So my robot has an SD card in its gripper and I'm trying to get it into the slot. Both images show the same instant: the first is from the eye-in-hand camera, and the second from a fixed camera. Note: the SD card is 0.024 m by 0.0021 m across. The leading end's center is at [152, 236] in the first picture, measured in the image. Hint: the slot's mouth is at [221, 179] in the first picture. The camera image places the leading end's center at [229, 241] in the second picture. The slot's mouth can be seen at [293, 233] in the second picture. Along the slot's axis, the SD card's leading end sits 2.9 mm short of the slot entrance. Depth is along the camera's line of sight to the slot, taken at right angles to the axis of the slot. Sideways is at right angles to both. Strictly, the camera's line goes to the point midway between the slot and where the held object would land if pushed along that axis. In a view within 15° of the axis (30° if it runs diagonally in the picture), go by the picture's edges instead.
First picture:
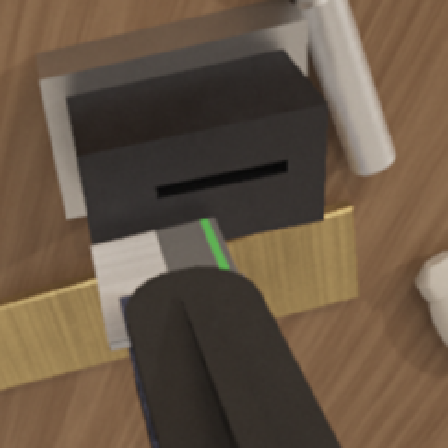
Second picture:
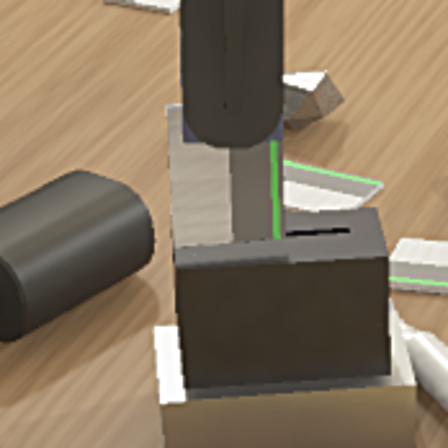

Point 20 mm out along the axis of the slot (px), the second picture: [290, 149]
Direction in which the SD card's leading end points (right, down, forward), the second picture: [0.01, 0.92, 0.39]
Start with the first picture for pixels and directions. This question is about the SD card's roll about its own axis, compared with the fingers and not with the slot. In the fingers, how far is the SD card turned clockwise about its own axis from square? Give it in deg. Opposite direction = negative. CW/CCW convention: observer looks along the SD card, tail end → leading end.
-3.7
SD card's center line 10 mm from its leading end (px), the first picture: [160, 262]
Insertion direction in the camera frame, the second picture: [0.01, 0.91, 0.42]
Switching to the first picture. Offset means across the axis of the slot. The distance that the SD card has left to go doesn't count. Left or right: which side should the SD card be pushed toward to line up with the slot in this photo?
right
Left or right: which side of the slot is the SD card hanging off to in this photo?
left
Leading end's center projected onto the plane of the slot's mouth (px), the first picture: [150, 228]
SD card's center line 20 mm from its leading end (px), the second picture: [225, 154]
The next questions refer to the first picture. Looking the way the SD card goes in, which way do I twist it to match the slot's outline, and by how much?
Clockwise, 2.5°
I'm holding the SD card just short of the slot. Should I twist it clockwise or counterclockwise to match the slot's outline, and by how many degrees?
Clockwise, 2.5 degrees.
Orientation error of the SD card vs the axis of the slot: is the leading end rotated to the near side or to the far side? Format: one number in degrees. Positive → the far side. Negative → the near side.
2.0
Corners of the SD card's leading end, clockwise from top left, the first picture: [91, 245], [213, 216], [215, 226], [93, 254]
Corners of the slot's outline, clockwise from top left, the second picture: [236, 234], [349, 227], [350, 232], [237, 240]
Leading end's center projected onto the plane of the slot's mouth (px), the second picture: [230, 253]
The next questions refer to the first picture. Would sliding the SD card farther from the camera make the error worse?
Yes
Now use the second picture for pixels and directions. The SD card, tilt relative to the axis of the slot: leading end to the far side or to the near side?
Near side
